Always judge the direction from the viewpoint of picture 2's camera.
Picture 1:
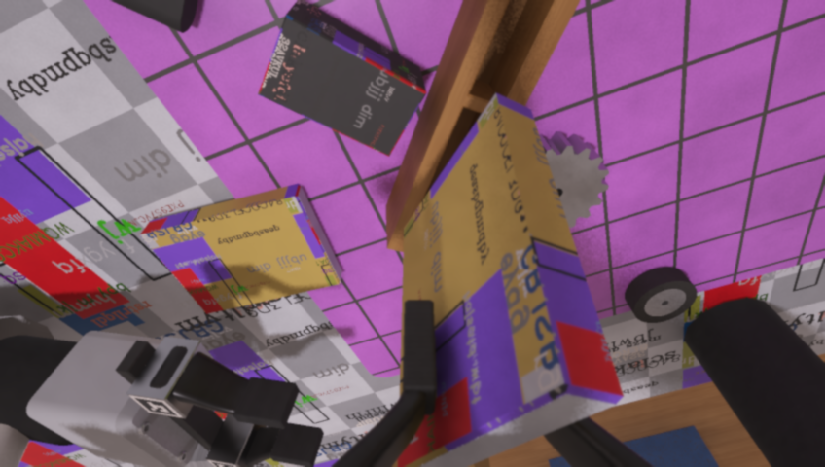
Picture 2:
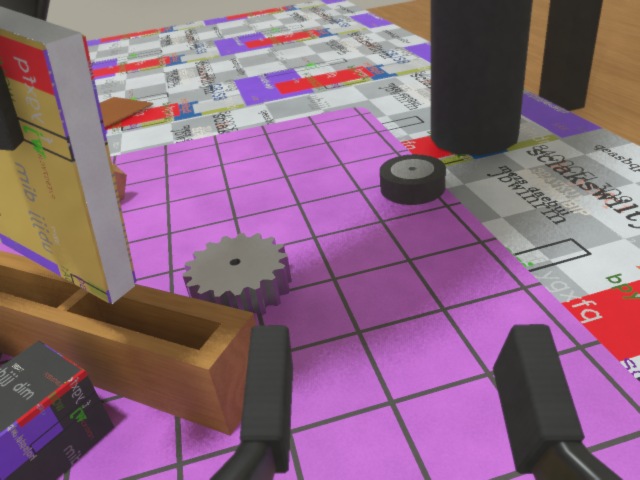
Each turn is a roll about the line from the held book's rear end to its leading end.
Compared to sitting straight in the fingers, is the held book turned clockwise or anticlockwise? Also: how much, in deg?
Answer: clockwise, 26.2°

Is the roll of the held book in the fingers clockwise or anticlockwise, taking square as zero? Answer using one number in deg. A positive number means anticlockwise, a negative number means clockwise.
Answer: -26.2

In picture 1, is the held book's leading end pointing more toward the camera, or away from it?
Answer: away
